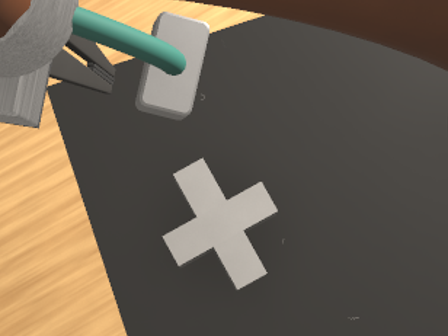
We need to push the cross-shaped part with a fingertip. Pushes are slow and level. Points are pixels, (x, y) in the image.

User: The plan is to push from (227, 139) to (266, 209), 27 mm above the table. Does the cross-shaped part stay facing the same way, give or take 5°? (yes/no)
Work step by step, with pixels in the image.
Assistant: In the image, it goes mostly down.
The center of mass is at (219, 225).
The push's line passes right of the center of mass.
Pushing down, right of the center of mass, turns it clockwise.
Answer: no
